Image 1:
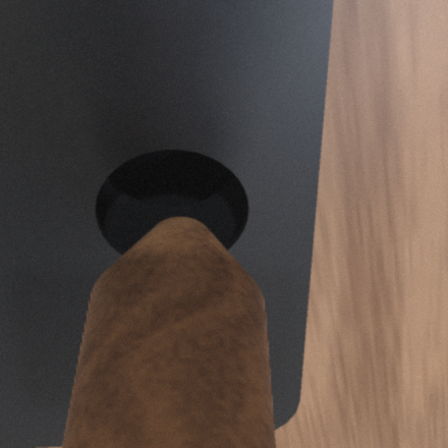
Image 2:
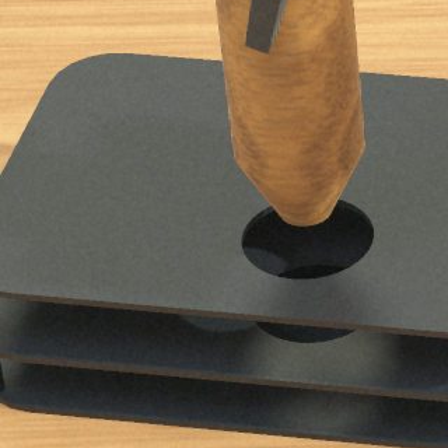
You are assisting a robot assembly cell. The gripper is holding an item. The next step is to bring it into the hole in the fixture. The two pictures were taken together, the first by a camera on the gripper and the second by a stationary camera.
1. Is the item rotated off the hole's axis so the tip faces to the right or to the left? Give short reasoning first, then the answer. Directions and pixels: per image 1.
Tip at [181, 240]
30 mm back along its center line: [173, 369]
If it were straight, that would be at [184, 366]
The difference has a component of 11.0 px to the left
At about 6.33 px/mm, that's 11.0 / 6.33 = 1.7 mm
Its back end leans asin(1.7 / 30) = 3° that way, so its tip points to the right
Answer: right

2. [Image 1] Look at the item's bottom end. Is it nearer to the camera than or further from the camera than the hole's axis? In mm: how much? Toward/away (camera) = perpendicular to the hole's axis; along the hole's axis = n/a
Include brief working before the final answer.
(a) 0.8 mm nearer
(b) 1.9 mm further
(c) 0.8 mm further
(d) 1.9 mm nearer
Image 1: tip at [181, 240], hole at [172, 213]
Image 2: tip at [306, 211], hole at [307, 237]
Let g be the gap along the axis, d the offset away from image 1's camera, and s the offset to the right in image 1
s ≈ 1.7 mm
In image 1 it looks 5.2 mm out along the axis: 0.63 g + 0.77 d - 0.01 s = 5.2
In image 2 it looks 0.2 mm across the axis (right is positive): -0.94 d - 0.33 s = 0.2
Solving: g = 9.3 mm, d = -0.8 mm
Answer: a

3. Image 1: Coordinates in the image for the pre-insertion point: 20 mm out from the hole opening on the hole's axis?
[173, 283]

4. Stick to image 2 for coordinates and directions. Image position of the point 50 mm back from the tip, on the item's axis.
[287, 27]

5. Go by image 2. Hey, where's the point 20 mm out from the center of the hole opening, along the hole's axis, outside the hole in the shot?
[301, 169]

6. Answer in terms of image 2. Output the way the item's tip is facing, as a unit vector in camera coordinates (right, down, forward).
[0.01, 0.83, 0.56]

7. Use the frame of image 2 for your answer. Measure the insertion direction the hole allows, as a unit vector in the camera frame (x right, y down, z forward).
[0.00, 0.79, 0.61]

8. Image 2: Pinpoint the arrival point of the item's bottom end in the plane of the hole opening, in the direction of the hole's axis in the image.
[309, 241]

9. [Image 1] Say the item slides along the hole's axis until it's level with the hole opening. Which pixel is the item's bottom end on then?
[180, 210]

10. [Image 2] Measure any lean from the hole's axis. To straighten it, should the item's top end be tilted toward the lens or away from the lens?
Toward the lens, 4 degrees.

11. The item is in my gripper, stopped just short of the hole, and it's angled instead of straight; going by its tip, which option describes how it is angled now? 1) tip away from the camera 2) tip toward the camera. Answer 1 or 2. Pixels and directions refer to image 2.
2
